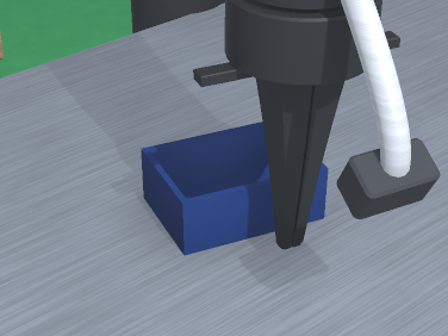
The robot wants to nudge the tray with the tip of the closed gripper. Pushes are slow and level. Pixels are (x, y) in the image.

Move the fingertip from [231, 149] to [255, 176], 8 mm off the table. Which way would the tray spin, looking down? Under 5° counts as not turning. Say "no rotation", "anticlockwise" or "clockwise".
clockwise
